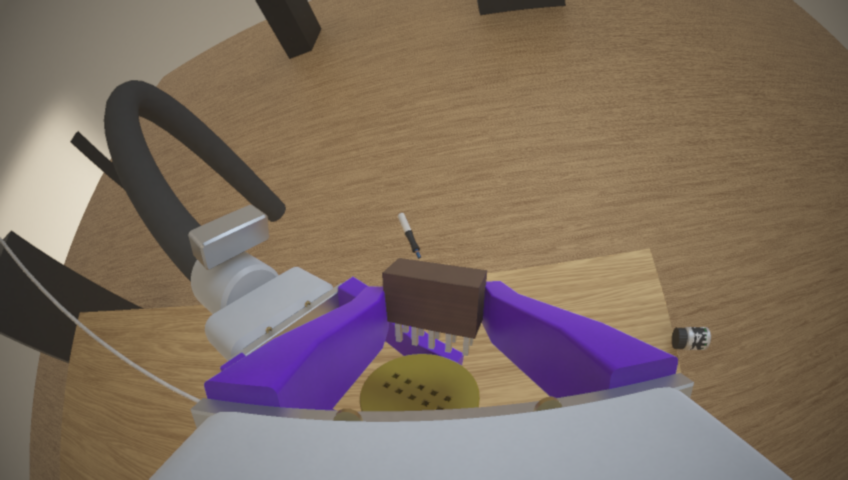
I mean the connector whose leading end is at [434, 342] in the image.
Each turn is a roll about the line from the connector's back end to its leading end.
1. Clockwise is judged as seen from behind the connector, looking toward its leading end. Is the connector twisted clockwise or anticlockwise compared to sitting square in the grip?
Clockwise
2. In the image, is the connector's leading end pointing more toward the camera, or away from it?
Away
